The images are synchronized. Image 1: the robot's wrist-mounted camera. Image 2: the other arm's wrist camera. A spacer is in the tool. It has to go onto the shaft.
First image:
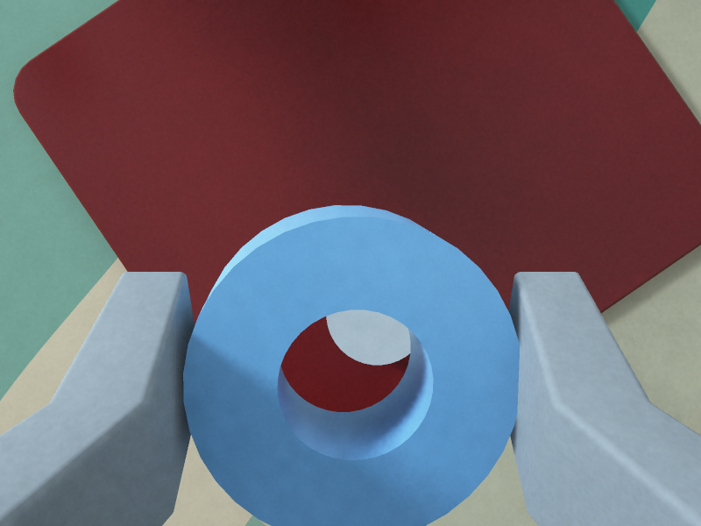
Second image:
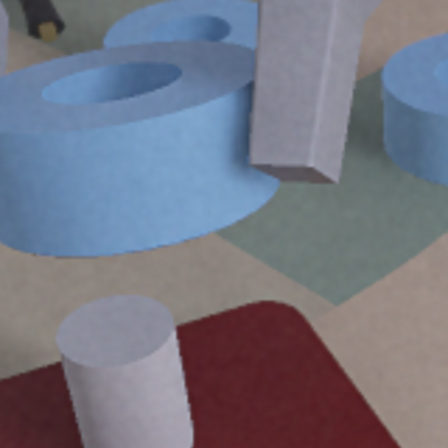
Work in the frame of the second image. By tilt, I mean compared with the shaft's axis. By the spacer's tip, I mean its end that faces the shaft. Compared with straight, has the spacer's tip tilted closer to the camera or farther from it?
Closer to the camera.

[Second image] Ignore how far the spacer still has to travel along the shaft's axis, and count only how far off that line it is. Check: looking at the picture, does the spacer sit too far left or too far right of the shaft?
Too far right

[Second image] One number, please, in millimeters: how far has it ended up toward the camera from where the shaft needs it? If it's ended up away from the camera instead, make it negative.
-1.3 mm
